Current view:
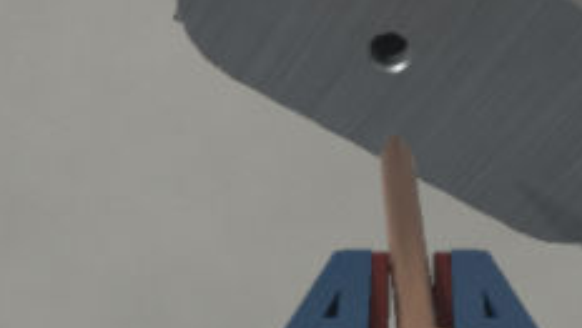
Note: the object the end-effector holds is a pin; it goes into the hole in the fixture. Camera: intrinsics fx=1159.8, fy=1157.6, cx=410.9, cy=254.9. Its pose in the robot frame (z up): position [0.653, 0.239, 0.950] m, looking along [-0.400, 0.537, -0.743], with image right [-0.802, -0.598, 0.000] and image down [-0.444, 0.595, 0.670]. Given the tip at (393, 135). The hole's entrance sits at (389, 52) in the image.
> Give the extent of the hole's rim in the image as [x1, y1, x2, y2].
[370, 35, 409, 68]
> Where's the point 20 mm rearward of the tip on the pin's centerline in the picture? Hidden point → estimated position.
(404, 224)
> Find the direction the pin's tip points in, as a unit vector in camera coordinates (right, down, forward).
[-0.07, -0.55, 0.83]
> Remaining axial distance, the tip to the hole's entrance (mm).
17.1 mm
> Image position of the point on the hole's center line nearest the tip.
(387, 130)
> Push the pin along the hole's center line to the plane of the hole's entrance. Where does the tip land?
(395, 57)
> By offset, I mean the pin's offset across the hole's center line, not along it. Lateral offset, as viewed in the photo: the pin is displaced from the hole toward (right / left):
Right
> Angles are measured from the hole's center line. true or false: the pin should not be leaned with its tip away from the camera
true
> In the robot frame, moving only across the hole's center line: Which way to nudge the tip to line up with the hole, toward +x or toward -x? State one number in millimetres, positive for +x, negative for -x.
1.0
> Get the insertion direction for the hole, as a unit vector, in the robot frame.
[0.00, 0.00, -1.00]
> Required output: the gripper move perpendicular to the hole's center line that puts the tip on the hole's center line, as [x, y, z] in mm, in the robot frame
[1.0, -0.2, 0.0]
